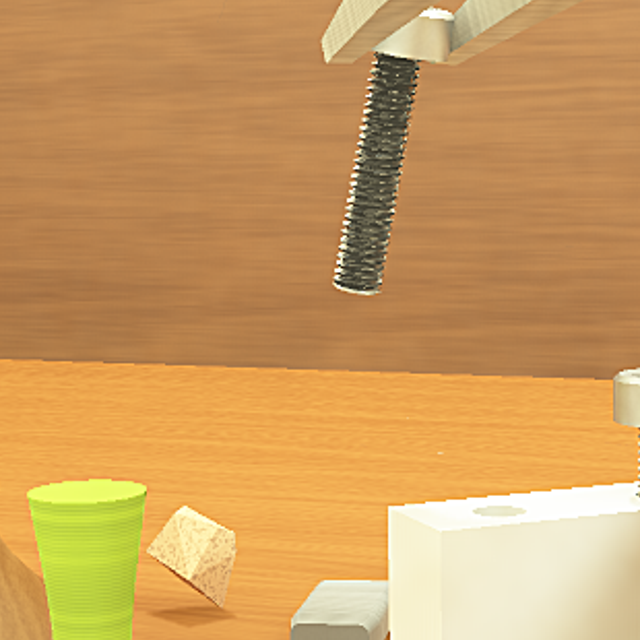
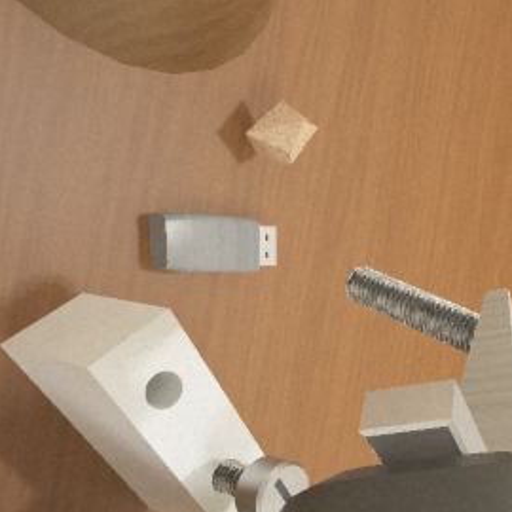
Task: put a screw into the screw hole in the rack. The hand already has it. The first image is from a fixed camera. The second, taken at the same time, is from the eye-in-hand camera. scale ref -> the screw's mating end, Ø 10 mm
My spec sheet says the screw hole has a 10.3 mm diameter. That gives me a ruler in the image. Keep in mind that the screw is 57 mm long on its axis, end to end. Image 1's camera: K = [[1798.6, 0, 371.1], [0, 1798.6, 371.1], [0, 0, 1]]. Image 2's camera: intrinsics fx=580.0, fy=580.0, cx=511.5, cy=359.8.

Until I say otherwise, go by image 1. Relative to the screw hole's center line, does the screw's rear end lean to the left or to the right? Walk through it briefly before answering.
Tip at (356, 289)
50 mm back along its center line: (401, 40)
If it were straight, that would be at (352, 36)
The difference has a component of 49.8 px to the right
At about 5.13 px/mm, that's 49.8 / 5.13 = 9.7 mm
Its rear end leans asin(9.7 / 50) = 11° that way, so its tip points to the left
=> Right
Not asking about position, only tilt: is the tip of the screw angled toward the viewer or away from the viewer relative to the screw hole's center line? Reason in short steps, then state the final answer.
If it were straight, the screw would be seen about 85° from end-on
It's seen about 78° from end-on
Its rear end leans 85 - 78 = 7° toward the viewer, so its tip points away from the viewer
=> Away
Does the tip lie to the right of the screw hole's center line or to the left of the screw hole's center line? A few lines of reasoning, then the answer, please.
Tip at (356, 289), screw hole at (499, 511)
Gap along the axis ≈ 38.8 mm
Pushed straight in, it lands at (359, 480)
Its miss has a component of 139.4 px to the left
Scale that way ≈ 5.16 px/mm
Offset = 139.4 / 5.16 = 27.0 mm
=> Left
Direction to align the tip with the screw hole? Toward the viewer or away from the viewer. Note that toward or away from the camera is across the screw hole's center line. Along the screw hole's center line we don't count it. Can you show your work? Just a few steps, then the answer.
Image 1: tip at (356, 289), screw hole at (499, 511)
Image 2: tip at (358, 283), screw hole at (164, 390)
Let g be the gap along the axis, d the offset away from image 1's camera, and s the offset to the right in image 1
s ≈ -27.0 mm
In image 1 it looks 44.3 mm out along the axis: 0.98 g + 0.2 d + 0.01 s = 44.3
In image 2 it looks 33.2 mm out along the axis: 0.6 g + 0.68 d + 0.43 s = 33.2
Solving: g = 39.1 mm, d = 31.4 mm
=> Toward
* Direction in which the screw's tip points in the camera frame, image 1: [-0.18, 0.95, 0.25]
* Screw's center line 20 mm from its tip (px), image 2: (415, 308)
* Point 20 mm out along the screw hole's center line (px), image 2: (218, 404)
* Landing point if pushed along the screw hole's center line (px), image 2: (252, 269)
